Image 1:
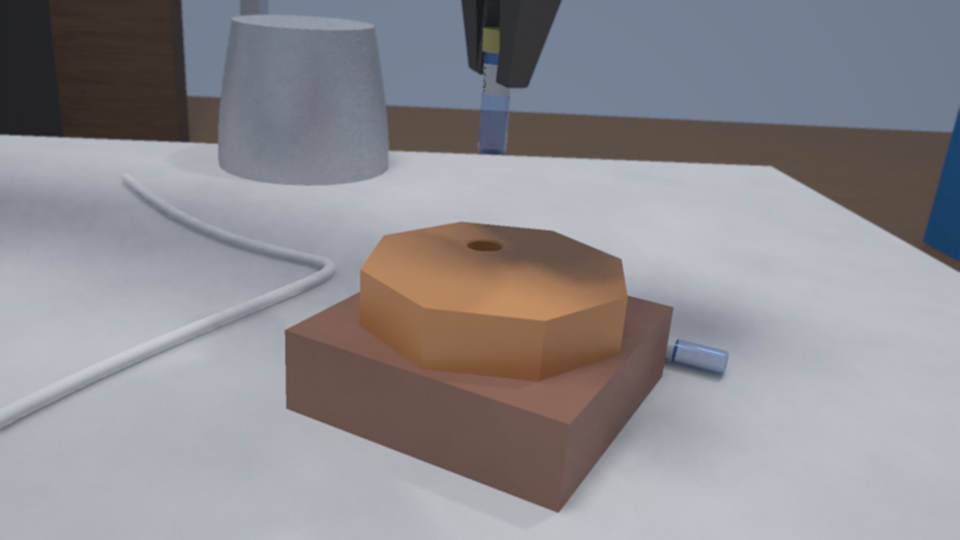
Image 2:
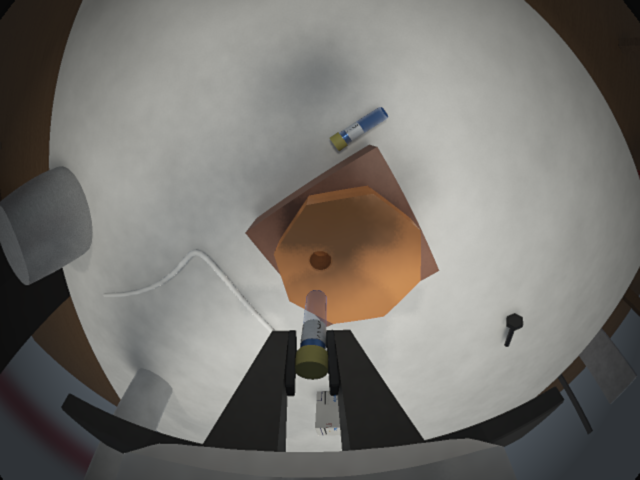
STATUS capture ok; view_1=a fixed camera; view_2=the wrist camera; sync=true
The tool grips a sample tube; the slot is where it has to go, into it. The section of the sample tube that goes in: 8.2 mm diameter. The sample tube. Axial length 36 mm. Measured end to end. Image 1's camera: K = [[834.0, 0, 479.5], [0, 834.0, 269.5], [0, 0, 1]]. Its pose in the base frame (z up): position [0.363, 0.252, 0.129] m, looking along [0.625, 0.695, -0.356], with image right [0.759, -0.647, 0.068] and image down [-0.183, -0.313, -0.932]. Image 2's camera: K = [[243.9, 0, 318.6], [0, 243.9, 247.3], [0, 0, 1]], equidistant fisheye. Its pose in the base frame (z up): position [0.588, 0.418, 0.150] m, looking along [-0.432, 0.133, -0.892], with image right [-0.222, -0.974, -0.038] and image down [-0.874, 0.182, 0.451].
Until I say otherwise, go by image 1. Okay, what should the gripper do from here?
It's lined up and straight, so push it straight in.
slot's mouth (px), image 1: x=484, y=245
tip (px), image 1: x=491, y=151
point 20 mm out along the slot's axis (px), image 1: x=489, y=183
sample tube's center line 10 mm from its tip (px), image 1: x=494, y=118
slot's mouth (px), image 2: x=320, y=261
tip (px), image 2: x=316, y=297
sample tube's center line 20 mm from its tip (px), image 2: x=313, y=333
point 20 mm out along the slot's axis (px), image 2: x=318, y=284
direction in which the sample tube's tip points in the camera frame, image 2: [0.04, -0.45, 0.89]
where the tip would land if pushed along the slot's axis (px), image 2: x=319, y=260
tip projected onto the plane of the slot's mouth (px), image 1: x=484, y=244

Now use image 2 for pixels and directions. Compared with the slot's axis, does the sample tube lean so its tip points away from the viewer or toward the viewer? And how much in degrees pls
0 deg
